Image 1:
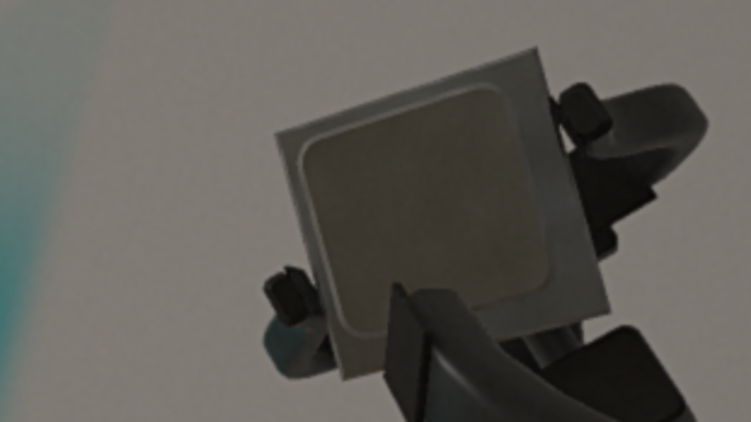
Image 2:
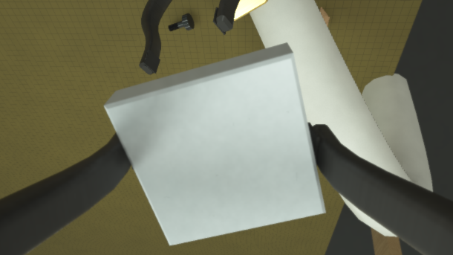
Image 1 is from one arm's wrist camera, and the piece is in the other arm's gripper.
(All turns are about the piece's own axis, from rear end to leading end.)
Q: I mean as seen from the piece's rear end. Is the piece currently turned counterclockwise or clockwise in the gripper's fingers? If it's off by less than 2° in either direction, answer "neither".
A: Counterclockwise
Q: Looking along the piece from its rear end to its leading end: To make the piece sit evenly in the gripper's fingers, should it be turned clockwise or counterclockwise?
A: Clockwise
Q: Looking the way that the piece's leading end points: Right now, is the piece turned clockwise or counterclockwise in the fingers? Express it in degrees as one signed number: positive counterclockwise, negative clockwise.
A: 16
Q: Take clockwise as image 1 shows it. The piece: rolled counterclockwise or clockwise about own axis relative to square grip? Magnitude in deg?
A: 16° clockwise
